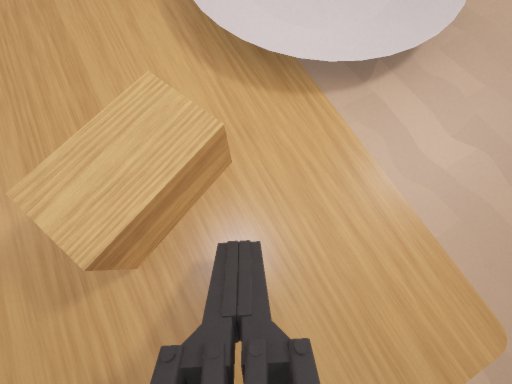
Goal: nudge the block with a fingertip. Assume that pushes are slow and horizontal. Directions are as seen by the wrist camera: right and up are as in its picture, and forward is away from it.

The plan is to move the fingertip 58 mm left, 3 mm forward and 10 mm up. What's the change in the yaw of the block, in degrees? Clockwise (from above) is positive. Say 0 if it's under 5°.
23
